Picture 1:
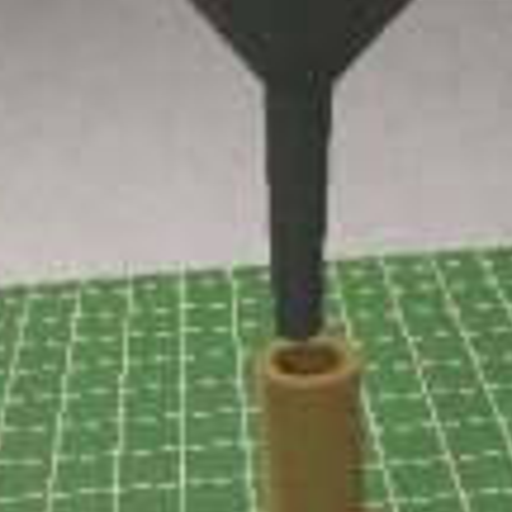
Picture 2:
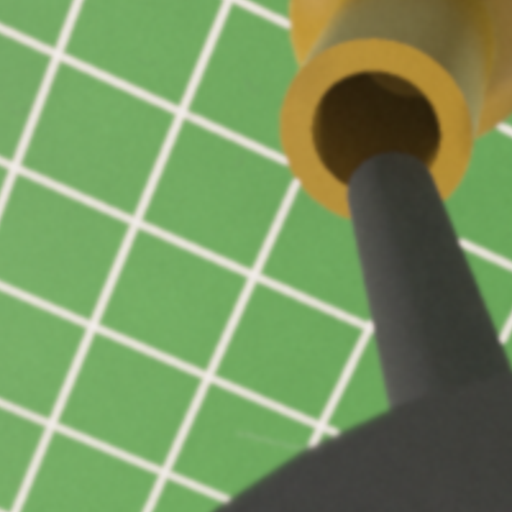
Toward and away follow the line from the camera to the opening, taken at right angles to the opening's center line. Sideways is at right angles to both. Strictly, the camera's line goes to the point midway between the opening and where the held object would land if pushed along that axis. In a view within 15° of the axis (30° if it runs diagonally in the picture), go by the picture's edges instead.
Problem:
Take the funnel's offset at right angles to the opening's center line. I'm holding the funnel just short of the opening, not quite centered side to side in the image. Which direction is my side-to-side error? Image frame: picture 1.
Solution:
Leftward.
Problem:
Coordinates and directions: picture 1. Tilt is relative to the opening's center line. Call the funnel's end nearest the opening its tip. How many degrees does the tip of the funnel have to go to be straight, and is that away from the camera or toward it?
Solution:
14°, toward the camera
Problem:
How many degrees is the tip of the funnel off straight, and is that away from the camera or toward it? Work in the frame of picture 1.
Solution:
14°, away from the camera
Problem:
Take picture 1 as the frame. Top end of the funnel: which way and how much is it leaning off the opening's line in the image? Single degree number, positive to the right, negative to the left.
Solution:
2°
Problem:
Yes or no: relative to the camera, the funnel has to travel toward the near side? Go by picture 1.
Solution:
No
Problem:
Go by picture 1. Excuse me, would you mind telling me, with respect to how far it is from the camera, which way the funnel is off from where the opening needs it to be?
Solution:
Too near the camera
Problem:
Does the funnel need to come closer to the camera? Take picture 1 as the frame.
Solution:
No.
